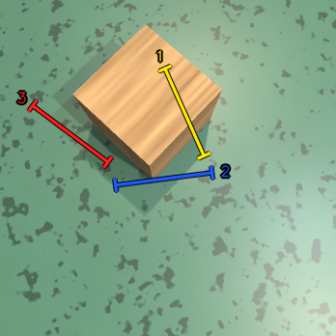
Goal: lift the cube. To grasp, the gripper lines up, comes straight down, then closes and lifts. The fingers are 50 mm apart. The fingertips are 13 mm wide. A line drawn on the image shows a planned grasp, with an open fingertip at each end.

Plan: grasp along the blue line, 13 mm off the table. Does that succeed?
No.
